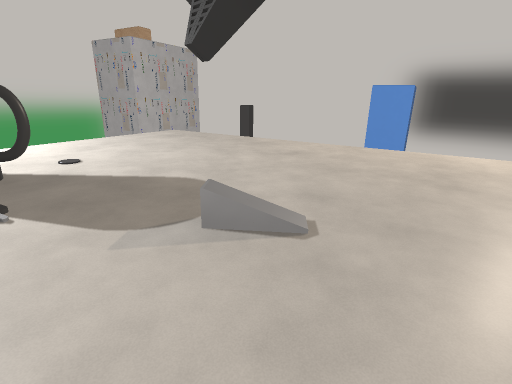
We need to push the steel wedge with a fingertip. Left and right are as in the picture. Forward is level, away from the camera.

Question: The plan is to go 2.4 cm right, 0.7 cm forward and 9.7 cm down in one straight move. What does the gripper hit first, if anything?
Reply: Nothing
